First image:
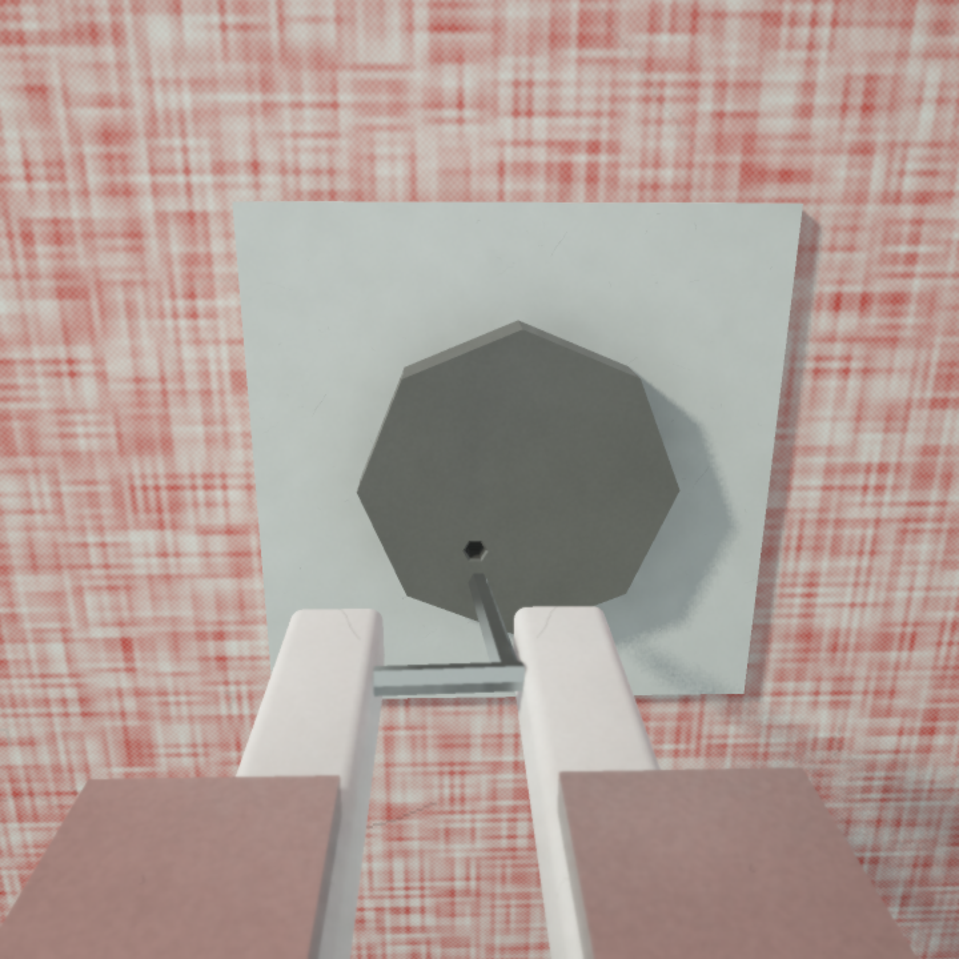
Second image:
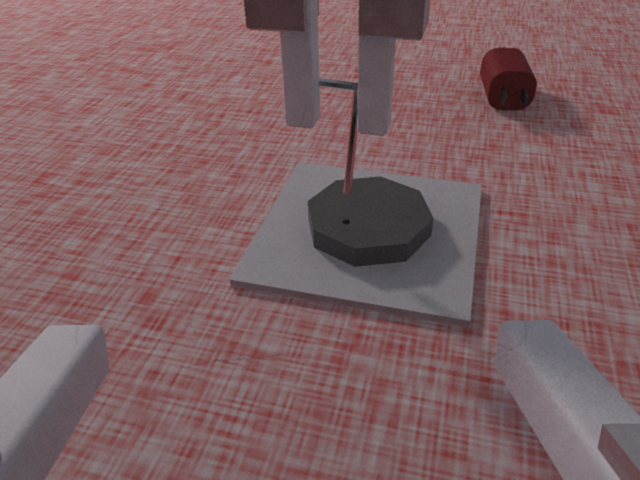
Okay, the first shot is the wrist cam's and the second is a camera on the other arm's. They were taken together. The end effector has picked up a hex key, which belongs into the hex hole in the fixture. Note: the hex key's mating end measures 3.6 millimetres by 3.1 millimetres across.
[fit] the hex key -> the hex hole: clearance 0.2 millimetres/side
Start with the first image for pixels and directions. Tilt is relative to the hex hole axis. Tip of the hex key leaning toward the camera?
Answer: No
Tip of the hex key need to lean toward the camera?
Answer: Yes
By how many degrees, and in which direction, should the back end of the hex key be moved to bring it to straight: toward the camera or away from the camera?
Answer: 11°, away from the camera
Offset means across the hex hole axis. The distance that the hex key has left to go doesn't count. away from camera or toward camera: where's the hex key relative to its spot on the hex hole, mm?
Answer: toward camera, 0.7 mm
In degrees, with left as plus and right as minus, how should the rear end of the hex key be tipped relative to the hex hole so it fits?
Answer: +3°
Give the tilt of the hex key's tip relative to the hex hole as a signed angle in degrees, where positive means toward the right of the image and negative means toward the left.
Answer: -3°
